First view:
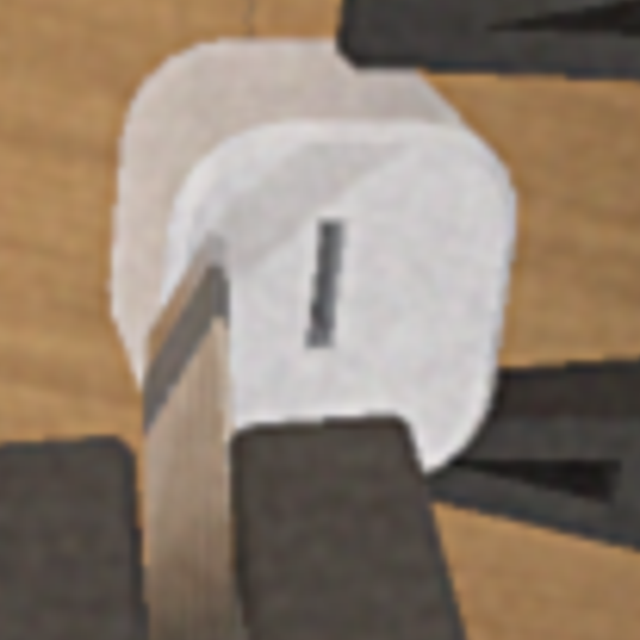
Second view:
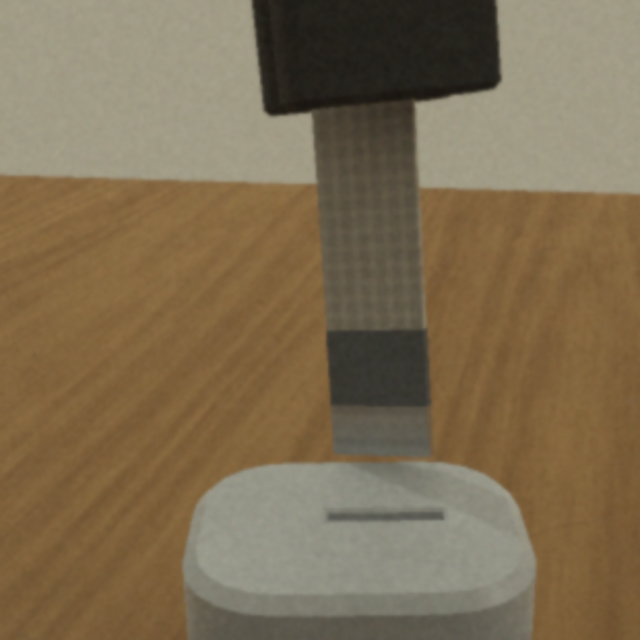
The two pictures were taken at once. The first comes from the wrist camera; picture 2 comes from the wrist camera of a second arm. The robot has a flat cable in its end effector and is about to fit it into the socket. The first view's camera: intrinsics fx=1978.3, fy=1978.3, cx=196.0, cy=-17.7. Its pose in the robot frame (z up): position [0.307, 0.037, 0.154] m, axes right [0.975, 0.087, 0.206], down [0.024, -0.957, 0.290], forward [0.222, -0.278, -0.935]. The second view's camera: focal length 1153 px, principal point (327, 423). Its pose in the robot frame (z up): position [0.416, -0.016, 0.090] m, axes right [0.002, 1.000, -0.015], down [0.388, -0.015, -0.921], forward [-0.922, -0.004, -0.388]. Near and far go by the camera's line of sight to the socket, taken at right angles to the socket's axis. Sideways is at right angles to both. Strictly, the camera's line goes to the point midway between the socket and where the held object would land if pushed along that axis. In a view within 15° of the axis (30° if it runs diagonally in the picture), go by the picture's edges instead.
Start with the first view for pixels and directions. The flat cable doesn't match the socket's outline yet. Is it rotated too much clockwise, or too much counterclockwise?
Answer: It's rotated too much clockwise.
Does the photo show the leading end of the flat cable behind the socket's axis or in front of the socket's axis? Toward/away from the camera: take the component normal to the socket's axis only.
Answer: In front
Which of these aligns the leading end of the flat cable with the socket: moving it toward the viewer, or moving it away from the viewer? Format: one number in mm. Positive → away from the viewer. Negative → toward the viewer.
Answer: 4.9
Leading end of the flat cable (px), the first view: (184, 289)
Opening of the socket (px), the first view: (327, 286)
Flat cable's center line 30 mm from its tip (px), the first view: (193, 615)
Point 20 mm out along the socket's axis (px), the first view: (437, 460)
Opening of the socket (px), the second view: (385, 513)
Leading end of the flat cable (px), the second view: (383, 454)
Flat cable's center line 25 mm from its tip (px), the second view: (364, 130)
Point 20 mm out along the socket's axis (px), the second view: (386, 243)
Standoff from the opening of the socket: 0.7 mm
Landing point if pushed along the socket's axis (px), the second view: (383, 461)
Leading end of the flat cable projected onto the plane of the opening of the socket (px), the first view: (182, 284)
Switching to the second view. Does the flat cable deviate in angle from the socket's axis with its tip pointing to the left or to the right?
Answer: Right
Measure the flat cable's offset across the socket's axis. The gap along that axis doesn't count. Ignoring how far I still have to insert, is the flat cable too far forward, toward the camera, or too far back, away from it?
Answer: It's too far back.
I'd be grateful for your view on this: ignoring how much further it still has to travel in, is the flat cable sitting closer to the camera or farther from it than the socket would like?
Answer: farther
